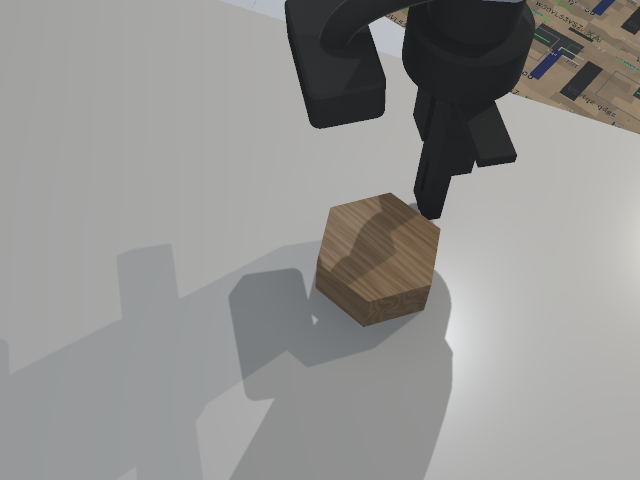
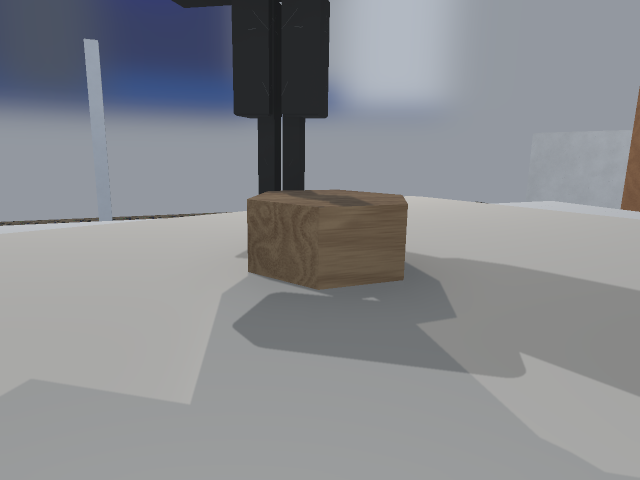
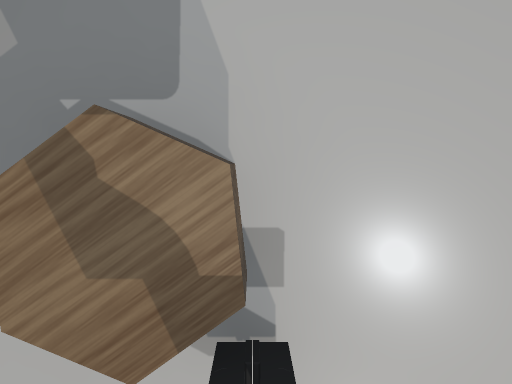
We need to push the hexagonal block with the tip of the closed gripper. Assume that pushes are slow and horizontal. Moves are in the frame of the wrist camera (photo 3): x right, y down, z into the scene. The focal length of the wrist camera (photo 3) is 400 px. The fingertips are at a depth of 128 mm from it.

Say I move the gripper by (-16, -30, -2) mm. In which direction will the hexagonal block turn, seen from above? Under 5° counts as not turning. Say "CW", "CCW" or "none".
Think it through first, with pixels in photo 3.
The push goes from (252, 355) to (201, 262).
In photo 3, it goes mostly up.
The center of mass is at (131, 237). Projected to the push's height, it's at (140, 232).
The push's line passes right of the center of mass.
Pushing up, right of the center of mass, turns it counterclockwise.
Answer: CCW

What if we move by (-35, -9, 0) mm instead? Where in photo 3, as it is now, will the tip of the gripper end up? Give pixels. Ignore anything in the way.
(143, 326)

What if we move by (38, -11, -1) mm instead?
(373, 323)
